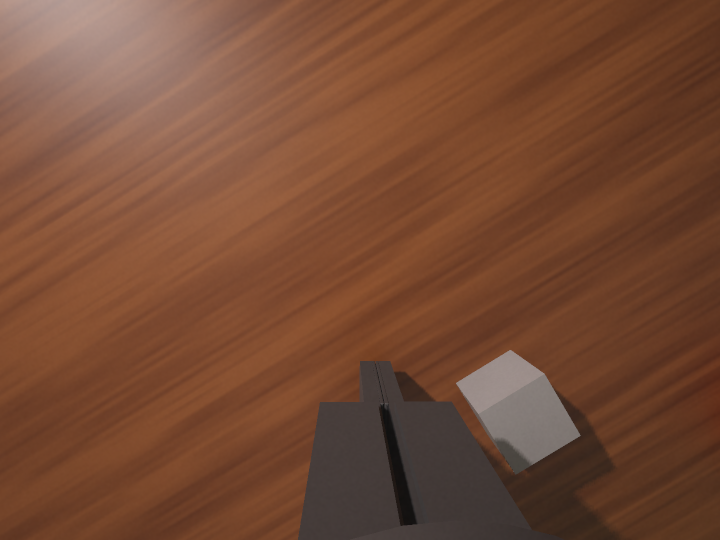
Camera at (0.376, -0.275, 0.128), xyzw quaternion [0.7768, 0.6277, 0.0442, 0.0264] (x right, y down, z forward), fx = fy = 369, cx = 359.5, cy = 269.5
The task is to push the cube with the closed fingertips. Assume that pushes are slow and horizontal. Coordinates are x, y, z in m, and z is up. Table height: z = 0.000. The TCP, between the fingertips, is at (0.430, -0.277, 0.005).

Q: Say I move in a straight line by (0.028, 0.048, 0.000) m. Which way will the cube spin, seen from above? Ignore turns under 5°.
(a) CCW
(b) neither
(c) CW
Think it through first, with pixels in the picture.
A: The push goes from (374, 389) to (521, 435).
In the picture, it goes mostly right.
The center of mass is at (512, 407). Projected to the push's height, it's at (504, 398).
The push's line passes below the center of mass.
Pushing right, below the center of mass, turns it counterclockwise.
Answer: a

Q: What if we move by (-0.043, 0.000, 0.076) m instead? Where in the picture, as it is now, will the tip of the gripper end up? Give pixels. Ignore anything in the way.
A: (353, 325)
